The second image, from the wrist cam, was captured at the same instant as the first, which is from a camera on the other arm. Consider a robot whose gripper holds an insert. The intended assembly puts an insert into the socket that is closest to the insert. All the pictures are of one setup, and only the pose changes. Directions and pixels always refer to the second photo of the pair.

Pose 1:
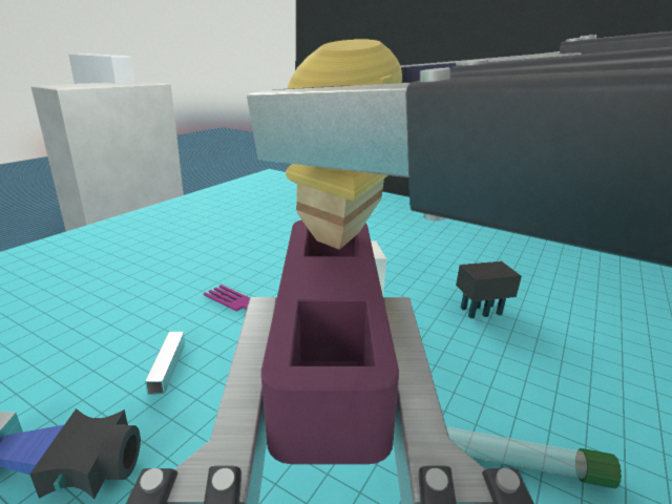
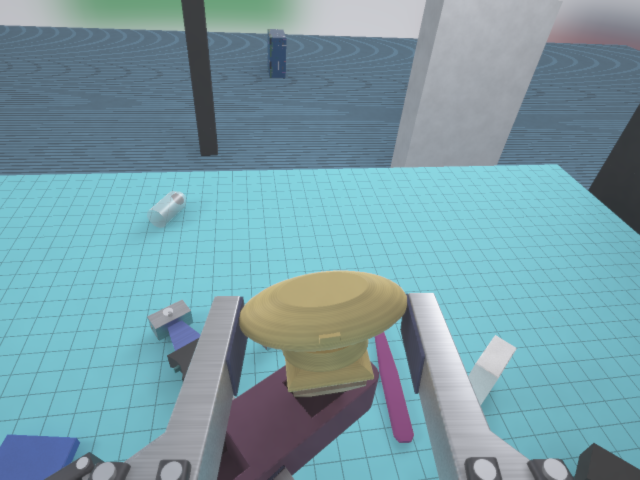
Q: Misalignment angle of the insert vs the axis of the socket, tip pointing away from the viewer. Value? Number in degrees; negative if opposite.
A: 8.4

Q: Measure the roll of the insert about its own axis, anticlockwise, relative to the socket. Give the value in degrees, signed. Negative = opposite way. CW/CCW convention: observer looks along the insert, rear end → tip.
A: -32.0

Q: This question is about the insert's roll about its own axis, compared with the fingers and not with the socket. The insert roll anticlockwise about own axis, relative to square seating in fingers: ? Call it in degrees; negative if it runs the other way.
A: 7.9

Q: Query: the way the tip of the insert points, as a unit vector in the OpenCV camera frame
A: [0.04, 0.69, 0.73]

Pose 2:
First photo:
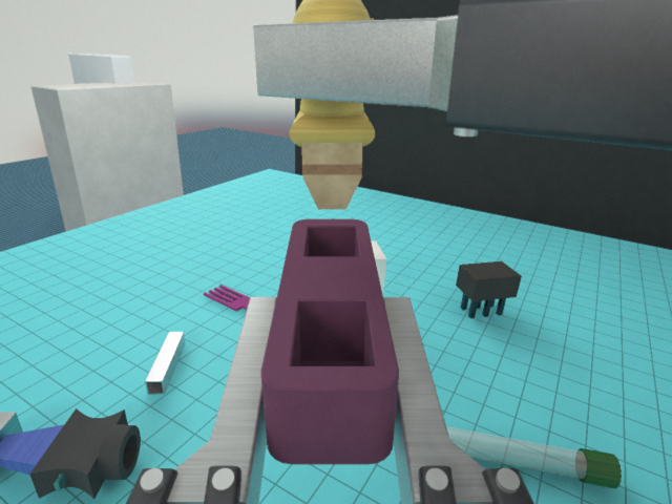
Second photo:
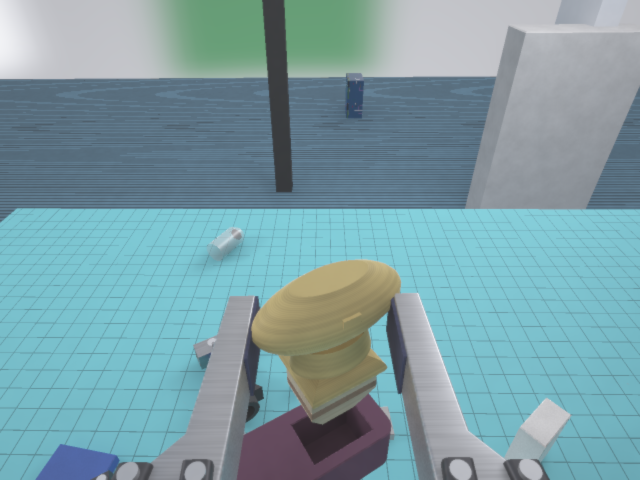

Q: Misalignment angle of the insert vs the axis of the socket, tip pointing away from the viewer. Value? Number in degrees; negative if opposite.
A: -0.2

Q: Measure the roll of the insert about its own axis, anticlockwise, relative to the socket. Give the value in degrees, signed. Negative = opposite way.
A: 0.0

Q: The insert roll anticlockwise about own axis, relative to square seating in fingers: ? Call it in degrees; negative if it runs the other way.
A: 30.5

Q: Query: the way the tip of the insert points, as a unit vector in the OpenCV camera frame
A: [0.03, 0.83, 0.55]

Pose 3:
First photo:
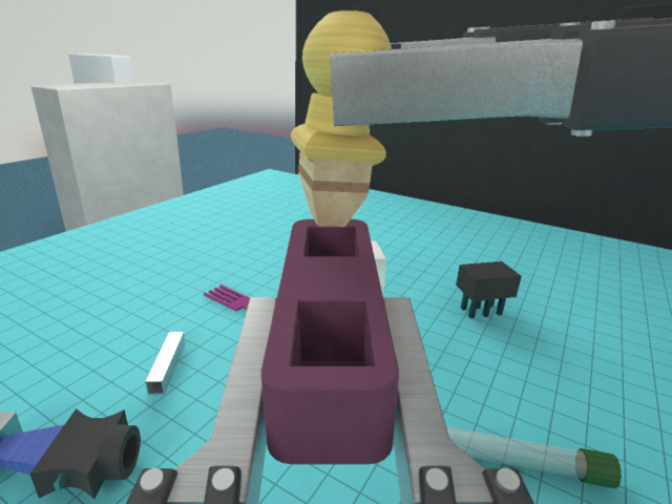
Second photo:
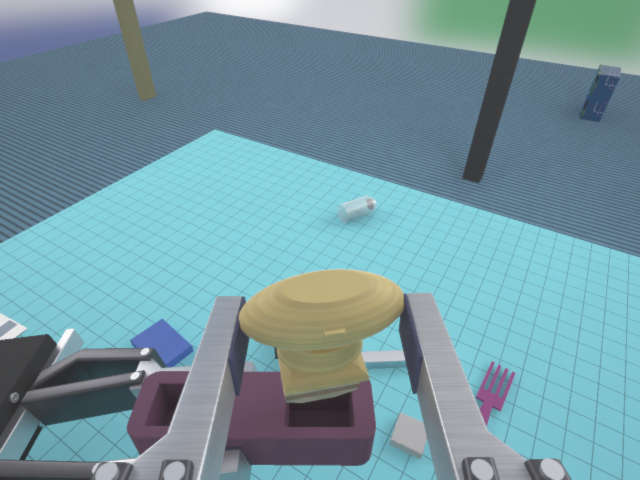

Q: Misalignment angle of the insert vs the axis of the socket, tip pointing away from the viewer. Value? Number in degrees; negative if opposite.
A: 5.7

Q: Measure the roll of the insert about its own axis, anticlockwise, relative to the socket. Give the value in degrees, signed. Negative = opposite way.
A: 12.6

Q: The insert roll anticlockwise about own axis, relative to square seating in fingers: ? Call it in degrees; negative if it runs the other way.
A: 12.3

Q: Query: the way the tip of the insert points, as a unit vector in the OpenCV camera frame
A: [-0.05, 0.73, 0.68]
